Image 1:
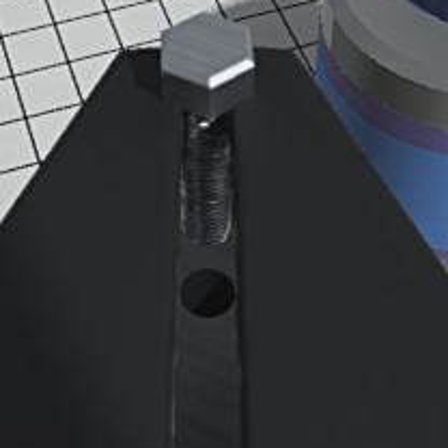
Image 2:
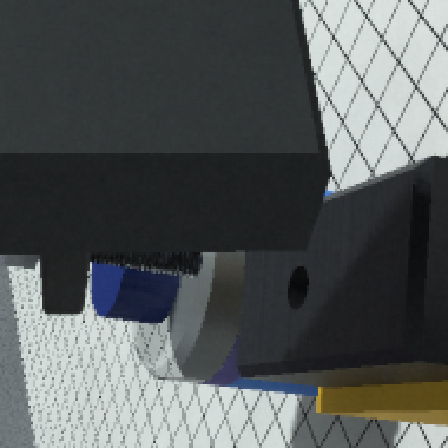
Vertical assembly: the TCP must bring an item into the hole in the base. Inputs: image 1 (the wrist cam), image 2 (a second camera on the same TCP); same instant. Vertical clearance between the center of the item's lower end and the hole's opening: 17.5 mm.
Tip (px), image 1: (206, 227)
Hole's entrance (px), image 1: (207, 292)
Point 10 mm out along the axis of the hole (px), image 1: (207, 244)
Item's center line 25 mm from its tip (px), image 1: (206, 63)
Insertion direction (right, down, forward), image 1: [0.00, 0.68, 0.74]
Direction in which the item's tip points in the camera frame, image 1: [0.00, 0.68, 0.74]
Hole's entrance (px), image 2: (297, 287)
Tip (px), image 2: (196, 261)
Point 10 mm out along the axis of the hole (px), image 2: (236, 278)
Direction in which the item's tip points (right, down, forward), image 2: [0.91, 0.11, 0.41]
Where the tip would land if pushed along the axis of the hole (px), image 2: (306, 278)
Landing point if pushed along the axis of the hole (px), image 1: (206, 314)
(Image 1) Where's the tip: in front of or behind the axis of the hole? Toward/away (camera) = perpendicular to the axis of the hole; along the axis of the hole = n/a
In front
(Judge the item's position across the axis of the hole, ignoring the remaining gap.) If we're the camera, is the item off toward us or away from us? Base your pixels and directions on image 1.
toward us
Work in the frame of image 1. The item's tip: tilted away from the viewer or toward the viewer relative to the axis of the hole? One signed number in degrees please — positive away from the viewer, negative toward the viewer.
0
